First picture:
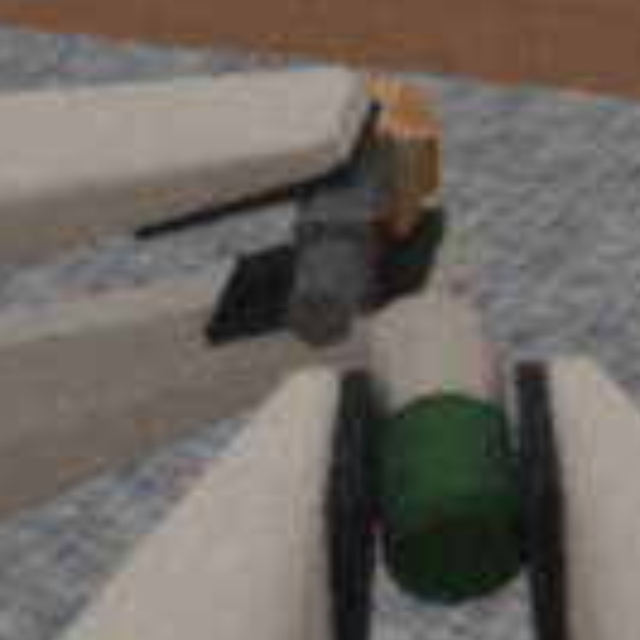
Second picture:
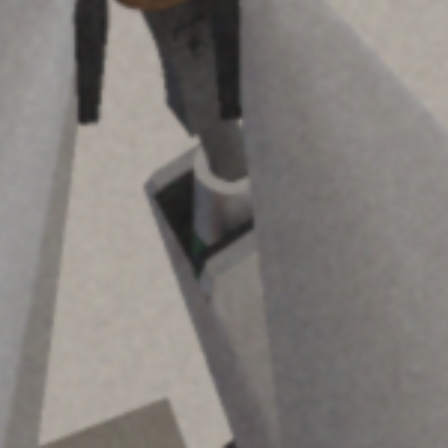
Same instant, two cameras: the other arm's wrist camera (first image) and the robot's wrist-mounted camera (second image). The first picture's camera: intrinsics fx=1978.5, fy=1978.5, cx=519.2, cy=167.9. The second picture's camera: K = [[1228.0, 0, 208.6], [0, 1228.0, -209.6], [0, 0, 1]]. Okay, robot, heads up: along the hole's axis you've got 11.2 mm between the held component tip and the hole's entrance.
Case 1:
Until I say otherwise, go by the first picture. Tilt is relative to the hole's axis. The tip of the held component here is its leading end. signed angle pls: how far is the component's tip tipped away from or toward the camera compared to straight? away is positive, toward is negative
-14°
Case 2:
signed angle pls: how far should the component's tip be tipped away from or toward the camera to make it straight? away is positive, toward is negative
+14°
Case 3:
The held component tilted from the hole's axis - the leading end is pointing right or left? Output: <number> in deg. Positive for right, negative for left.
-8
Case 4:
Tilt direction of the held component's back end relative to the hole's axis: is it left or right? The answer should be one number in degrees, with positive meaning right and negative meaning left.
8
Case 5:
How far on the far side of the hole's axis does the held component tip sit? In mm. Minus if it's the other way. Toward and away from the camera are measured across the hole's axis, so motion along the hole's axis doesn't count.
4.2
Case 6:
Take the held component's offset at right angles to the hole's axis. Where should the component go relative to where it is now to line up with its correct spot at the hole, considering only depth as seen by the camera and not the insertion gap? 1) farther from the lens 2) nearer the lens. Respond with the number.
2
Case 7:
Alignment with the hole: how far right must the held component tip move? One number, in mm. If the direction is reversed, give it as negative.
8.4
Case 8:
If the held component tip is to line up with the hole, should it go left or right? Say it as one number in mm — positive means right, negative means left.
8.4
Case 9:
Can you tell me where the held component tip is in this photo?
(319, 318)
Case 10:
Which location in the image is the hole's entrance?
(428, 347)
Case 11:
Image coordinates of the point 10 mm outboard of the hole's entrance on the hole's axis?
(417, 274)
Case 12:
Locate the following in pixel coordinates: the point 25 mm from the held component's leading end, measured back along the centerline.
(350, 216)
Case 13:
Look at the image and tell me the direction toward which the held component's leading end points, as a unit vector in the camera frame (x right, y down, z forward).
[-0.02, 0.32, -0.95]
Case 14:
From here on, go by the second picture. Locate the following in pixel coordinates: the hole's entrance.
(230, 164)
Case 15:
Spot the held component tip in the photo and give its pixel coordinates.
(231, 163)
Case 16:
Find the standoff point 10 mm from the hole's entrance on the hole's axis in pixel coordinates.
(232, 114)
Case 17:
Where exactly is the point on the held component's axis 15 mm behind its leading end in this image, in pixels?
(202, 82)
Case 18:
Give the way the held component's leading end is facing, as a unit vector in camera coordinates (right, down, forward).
[0.25, 0.83, 0.51]
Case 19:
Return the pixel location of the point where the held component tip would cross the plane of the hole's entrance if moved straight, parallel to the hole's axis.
(228, 219)
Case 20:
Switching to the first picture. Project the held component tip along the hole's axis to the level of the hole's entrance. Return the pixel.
(324, 402)
